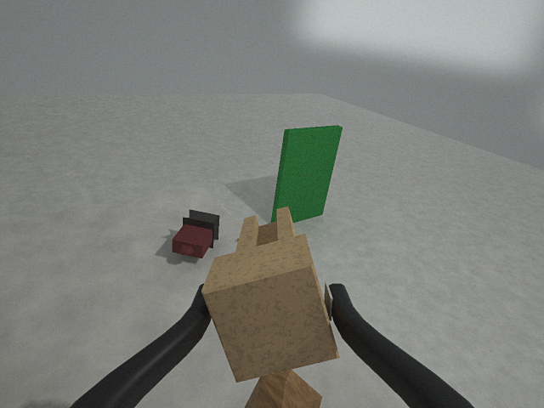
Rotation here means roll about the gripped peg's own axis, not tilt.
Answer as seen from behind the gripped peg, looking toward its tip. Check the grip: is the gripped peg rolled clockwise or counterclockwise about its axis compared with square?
counterclockwise

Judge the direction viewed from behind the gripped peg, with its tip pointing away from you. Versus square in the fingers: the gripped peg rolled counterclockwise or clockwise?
counterclockwise

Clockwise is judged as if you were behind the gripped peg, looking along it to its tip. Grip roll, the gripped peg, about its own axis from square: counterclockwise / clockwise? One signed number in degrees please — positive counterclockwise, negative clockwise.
16.2

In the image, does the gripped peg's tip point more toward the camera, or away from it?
away

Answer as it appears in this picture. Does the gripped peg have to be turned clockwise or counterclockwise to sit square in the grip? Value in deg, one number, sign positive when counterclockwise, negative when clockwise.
-16.2
